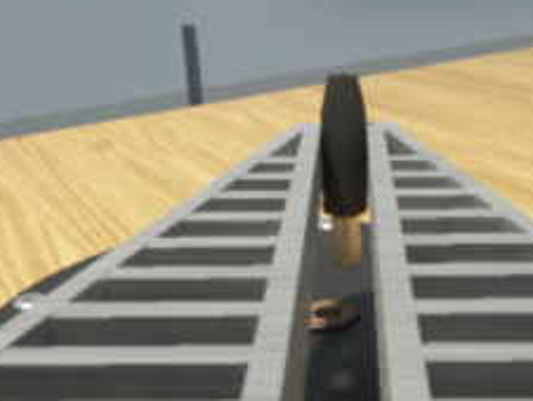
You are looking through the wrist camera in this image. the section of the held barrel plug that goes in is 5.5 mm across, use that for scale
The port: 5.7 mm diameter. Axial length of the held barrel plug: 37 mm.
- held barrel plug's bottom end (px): [346, 263]
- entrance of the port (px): [326, 312]
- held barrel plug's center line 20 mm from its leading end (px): [344, 164]
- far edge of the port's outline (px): [326, 306]
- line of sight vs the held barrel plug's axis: 67°
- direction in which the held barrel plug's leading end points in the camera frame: [0.02, 0.98, 0.18]
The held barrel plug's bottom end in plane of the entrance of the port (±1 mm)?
no
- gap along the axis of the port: 8.6 mm
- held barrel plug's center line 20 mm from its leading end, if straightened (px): [339, 164]
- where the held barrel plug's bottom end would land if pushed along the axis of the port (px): [349, 305]
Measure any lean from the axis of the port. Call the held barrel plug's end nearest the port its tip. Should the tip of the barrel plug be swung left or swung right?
It should be swung right.
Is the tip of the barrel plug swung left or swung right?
It's swung left.
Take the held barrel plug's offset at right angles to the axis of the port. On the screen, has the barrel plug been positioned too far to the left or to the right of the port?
It has been positioned too far to the right.
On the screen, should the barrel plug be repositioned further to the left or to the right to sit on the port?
It should be repositioned further to the left.
